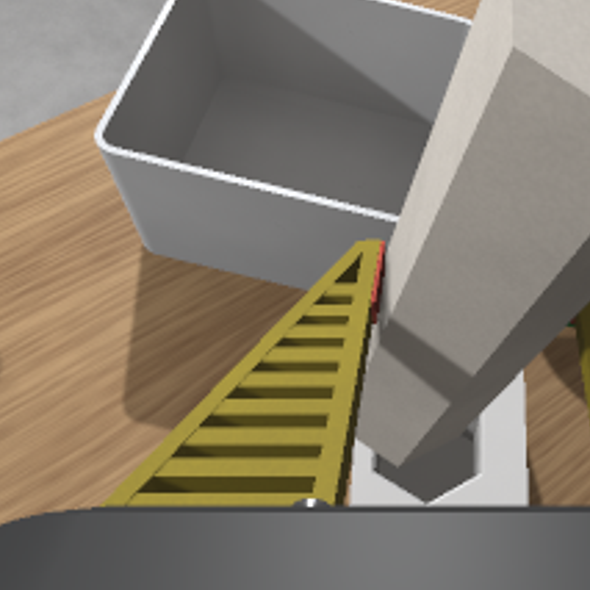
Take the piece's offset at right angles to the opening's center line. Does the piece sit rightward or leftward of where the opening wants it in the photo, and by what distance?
Leftward, 8.0 mm

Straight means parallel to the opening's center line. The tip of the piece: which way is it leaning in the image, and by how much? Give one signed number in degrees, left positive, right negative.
12°
